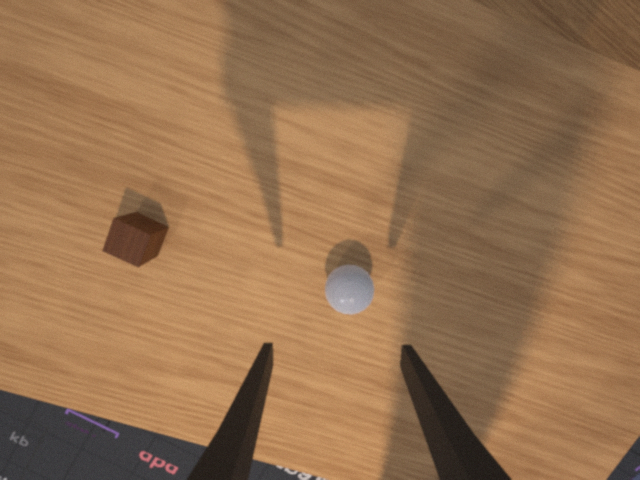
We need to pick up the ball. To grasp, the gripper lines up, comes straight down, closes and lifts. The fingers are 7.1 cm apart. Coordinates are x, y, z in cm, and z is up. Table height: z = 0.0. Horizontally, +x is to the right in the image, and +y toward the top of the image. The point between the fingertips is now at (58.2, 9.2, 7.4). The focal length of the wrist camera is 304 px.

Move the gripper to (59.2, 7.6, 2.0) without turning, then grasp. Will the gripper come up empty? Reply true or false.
true

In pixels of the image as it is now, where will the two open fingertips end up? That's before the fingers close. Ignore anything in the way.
(298, 327) and (394, 328)

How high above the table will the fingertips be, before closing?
2.0 cm
